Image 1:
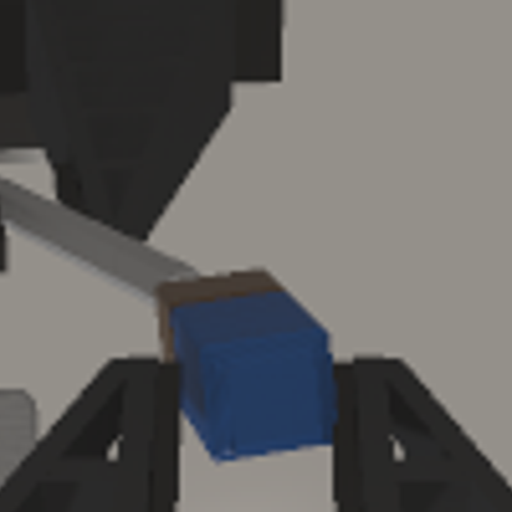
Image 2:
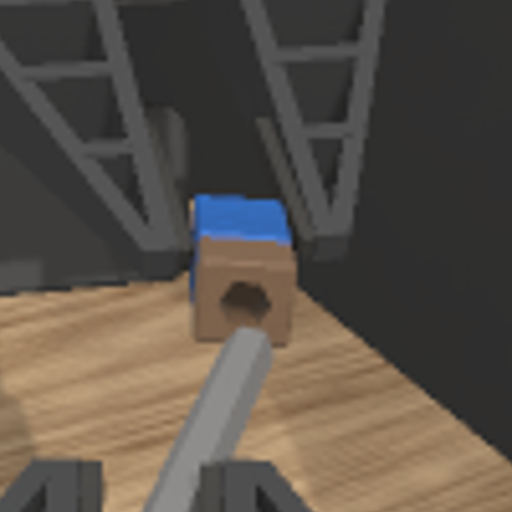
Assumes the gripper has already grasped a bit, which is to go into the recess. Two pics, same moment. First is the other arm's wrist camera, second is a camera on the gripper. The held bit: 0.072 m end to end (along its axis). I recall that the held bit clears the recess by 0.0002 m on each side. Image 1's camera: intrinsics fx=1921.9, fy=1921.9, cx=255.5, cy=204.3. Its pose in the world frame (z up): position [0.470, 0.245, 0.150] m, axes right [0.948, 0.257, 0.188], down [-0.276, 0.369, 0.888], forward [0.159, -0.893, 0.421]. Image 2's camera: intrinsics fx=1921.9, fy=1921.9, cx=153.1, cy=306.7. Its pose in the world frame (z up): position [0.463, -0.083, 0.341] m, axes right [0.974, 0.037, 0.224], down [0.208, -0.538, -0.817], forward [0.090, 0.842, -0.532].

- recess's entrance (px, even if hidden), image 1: (215,326)
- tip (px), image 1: (189,295)
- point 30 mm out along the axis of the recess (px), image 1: (160,256)
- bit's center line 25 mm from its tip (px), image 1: (98,249)
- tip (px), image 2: (249,348)
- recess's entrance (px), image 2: (245,304)
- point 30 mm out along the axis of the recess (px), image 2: (261,421)
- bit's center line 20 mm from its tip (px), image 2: (213,427)
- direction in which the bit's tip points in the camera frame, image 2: [0.21, -0.35, 0.91]
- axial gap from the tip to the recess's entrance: 12.4 mm
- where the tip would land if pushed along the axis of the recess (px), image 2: (243,304)
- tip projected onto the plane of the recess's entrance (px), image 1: (214,327)
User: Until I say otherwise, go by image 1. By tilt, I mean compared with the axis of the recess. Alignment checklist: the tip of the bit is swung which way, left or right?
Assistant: right
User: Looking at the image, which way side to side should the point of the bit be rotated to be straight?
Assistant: Left
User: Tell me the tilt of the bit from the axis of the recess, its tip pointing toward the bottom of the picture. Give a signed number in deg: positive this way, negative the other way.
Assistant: -1
